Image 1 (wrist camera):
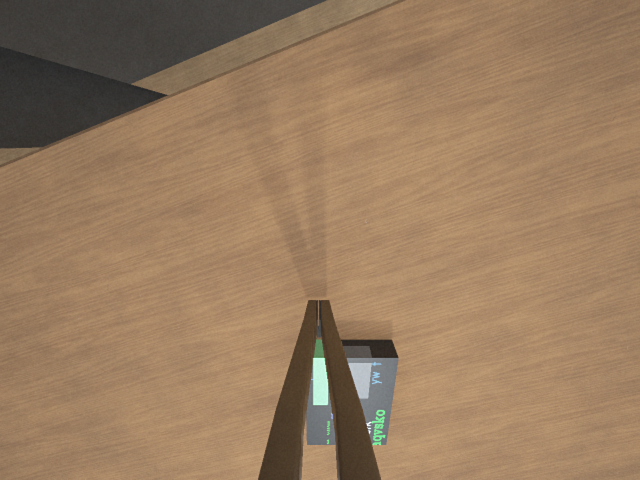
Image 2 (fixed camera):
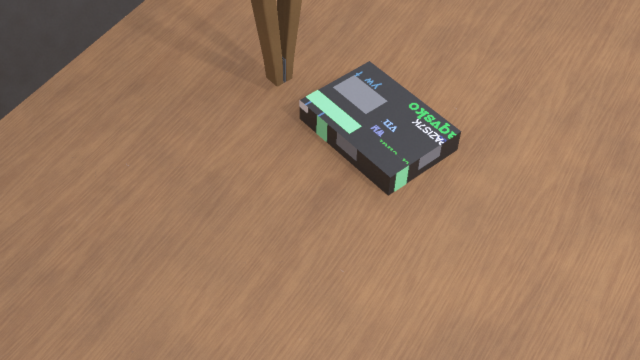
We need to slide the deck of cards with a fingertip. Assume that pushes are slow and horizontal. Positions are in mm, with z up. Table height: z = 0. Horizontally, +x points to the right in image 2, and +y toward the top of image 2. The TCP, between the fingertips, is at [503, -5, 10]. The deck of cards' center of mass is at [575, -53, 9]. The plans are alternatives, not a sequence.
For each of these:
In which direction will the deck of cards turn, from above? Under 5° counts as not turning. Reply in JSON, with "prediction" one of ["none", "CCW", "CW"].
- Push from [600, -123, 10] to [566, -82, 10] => {"prediction": "CW"}
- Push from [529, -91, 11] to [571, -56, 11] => {"prediction": "none"}
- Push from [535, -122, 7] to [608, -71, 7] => {"prediction": "CCW"}
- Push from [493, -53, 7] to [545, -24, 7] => {"prediction": "CW"}
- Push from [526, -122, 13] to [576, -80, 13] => {"prediction": "CCW"}
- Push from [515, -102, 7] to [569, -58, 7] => {"prediction": "none"}
